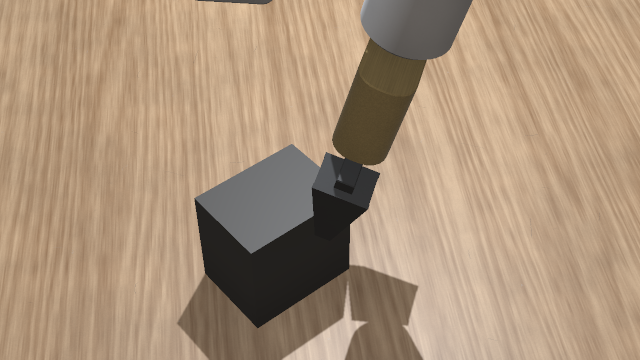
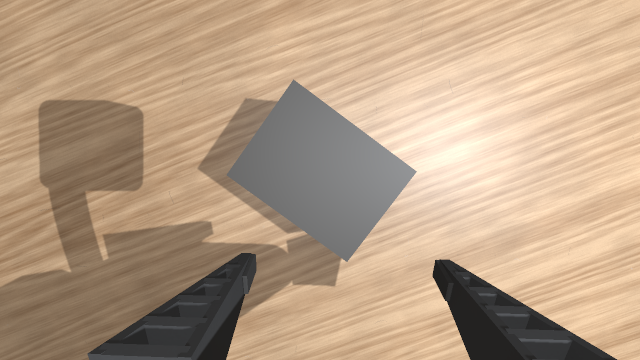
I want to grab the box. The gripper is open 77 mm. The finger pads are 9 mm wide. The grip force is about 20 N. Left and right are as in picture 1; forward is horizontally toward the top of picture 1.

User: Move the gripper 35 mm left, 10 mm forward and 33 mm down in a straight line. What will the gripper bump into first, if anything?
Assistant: The box
